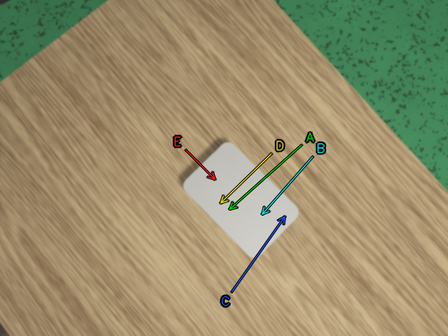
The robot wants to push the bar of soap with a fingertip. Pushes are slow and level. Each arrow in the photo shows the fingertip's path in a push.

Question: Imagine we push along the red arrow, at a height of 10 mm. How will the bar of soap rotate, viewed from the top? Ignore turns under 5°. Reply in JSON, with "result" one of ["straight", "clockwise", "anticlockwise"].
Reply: {"result": "straight"}
